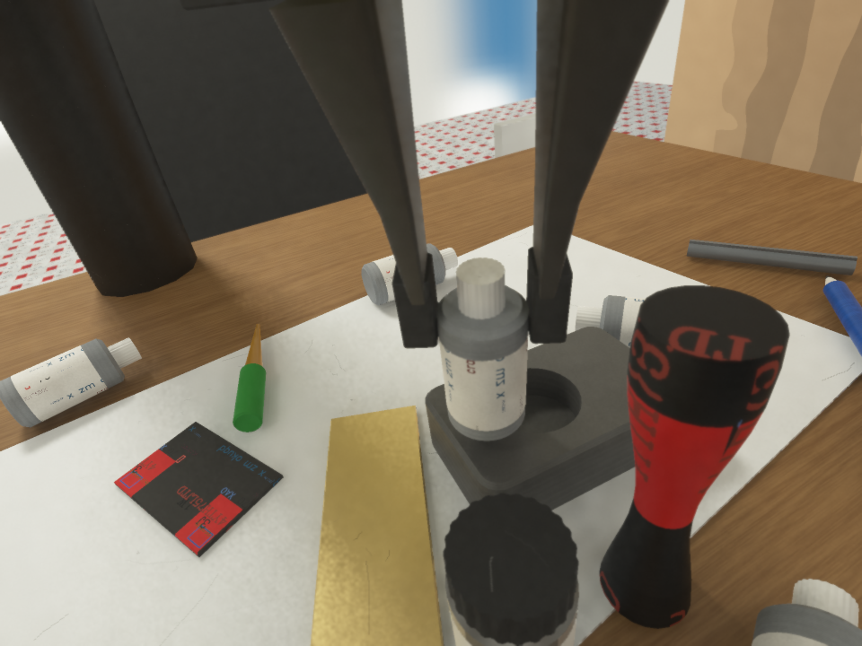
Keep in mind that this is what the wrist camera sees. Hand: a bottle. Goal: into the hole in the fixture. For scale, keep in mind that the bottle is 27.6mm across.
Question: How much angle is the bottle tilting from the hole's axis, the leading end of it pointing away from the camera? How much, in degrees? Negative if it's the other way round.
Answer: 6
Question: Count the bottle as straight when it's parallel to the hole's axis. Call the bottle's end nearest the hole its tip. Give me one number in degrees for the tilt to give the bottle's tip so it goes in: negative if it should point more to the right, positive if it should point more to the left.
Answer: -2°
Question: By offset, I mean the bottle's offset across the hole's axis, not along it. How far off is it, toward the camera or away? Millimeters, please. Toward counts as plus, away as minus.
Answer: +17.1 mm
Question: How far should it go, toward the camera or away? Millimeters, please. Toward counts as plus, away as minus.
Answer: -17.1 mm
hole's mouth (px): (533, 398)
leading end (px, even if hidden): (486, 412)
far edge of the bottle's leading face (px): (486, 388)
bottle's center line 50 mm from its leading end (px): (481, 303)
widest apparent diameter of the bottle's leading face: 65 px
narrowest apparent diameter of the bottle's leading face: 51 px
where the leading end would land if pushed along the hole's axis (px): (487, 430)
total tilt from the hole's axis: 6 degrees
